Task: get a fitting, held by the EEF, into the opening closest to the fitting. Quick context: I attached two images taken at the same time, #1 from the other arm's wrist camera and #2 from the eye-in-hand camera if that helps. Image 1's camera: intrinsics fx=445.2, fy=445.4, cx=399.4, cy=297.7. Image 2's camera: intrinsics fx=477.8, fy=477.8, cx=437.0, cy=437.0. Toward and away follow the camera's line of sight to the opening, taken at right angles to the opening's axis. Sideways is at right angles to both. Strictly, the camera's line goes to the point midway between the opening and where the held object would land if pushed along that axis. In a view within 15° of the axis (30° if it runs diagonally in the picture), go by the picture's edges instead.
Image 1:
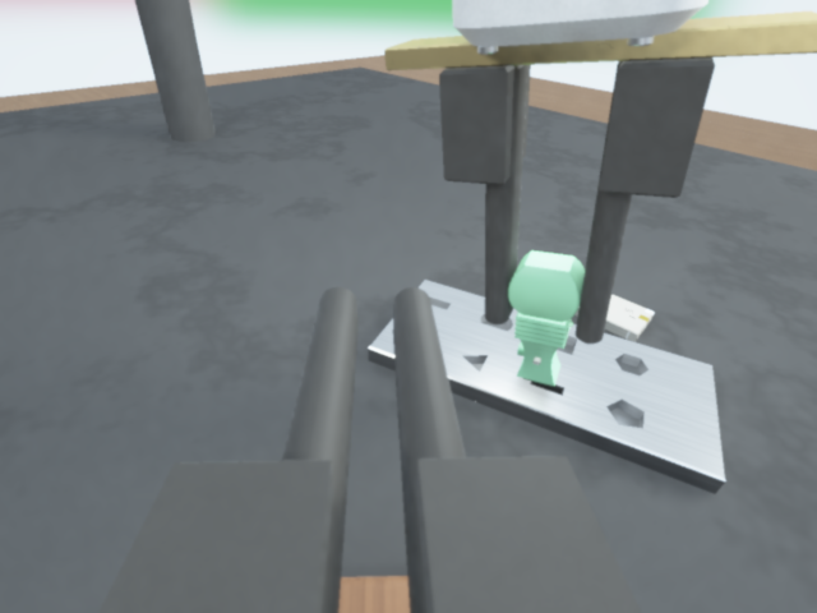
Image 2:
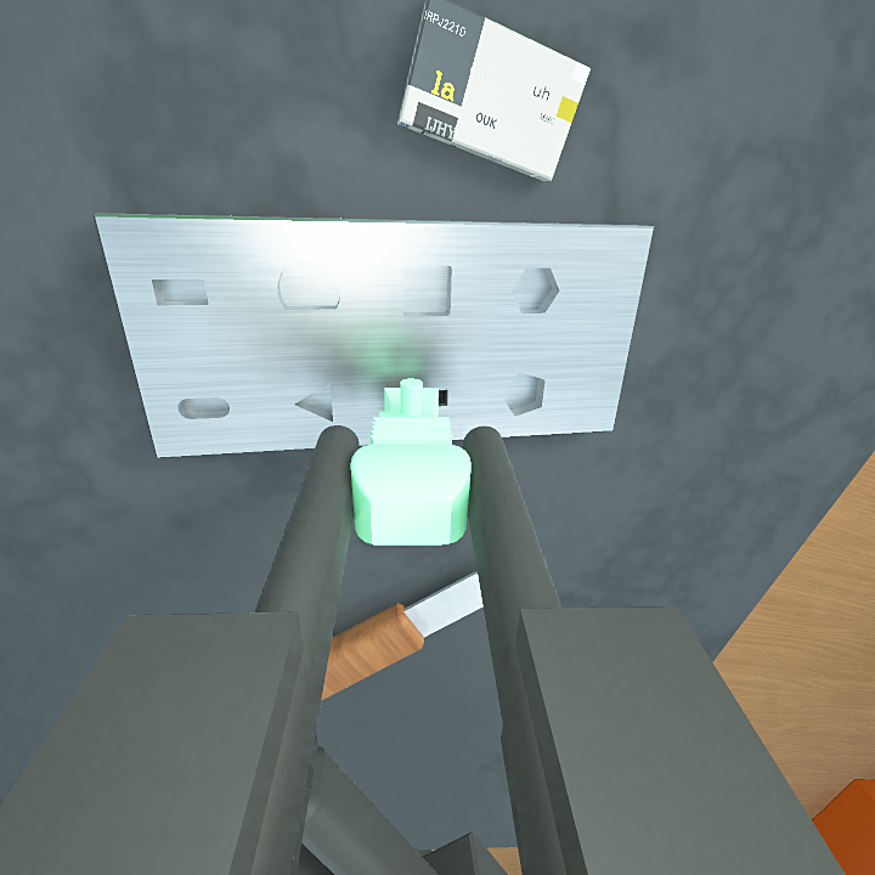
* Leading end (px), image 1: x=537, y=380
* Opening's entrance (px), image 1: x=547, y=385
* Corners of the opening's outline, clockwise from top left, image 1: x=533, y=377, x=563, y=387, x=561, y=394, x=531, y=383
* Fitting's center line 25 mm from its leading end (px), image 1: x=542, y=334
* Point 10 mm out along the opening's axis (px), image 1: x=553, y=369
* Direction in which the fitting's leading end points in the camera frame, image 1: [0.10, 0.82, 0.57]
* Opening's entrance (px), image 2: x=425, y=398
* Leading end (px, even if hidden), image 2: x=411, y=400
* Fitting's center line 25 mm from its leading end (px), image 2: x=411, y=440
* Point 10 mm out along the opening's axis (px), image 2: x=431, y=411
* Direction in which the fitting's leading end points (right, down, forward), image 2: [-0.05, -0.47, 0.88]
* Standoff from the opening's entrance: 1.2 mm
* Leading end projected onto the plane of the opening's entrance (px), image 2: x=411, y=399
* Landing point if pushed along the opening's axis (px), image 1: x=536, y=382
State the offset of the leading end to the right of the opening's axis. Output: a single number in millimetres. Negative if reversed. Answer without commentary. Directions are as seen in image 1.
-4.5
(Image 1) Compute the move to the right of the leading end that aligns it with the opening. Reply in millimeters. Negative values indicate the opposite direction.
4.5
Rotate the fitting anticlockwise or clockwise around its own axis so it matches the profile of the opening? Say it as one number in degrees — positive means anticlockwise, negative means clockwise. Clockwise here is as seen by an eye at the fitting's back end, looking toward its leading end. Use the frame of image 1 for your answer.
0
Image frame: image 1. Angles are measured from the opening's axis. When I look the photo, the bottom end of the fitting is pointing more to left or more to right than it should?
right
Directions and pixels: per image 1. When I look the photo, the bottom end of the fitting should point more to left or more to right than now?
left
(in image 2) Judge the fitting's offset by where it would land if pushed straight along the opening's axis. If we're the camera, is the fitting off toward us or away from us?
toward us
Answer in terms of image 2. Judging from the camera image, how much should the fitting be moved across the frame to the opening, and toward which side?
4.2 mm toward the right
